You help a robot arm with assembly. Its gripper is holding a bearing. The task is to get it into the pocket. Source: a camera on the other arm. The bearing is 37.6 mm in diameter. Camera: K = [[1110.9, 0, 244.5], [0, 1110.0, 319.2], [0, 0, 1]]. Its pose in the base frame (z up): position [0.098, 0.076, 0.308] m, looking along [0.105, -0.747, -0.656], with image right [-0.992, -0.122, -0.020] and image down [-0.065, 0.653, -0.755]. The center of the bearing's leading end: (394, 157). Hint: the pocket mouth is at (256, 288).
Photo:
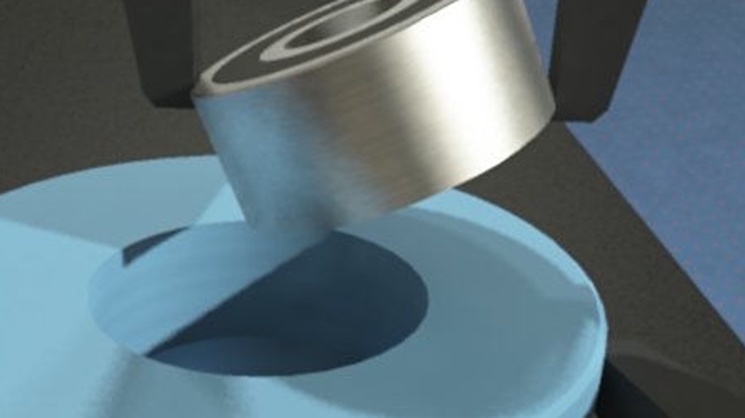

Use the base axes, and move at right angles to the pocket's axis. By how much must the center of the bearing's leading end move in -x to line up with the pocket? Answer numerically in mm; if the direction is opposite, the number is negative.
-14.4

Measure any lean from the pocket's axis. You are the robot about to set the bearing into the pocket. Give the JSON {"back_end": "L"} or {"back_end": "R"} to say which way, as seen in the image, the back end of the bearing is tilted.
{"back_end": "L"}

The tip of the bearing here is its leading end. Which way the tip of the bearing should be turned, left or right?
It should be turned to the left.
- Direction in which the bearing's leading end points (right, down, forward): [0.39, 0.85, 0.34]
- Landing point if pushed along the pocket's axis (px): (388, 242)
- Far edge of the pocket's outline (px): (267, 220)

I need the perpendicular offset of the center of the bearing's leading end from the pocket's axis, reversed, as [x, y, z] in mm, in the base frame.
[14.4, 14.2, 3.2]

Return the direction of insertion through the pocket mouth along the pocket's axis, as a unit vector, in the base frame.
[0.00, 0.22, -0.98]
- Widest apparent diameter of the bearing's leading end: 331 px
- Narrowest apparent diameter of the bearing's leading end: 88 px

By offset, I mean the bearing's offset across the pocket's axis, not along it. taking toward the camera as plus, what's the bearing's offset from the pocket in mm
-13.9 mm

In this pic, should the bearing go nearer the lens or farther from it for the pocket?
Nearer

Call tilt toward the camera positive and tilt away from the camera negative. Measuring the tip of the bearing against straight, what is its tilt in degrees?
+4°

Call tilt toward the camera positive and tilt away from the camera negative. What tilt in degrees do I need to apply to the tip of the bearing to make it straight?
-4°

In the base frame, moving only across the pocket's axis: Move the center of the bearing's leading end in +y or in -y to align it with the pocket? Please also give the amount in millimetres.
+y, 14.2 mm
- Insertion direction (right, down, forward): [-0.01, 0.88, 0.48]
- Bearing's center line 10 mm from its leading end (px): (364, 77)

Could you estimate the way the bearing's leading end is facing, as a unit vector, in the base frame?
[-0.41, 0.25, -0.88]
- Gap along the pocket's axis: 10.7 mm

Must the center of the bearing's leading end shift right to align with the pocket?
No

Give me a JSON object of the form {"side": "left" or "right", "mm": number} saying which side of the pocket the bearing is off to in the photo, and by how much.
{"side": "right", "mm": 14.9}
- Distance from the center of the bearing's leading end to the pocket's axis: 20.4 mm
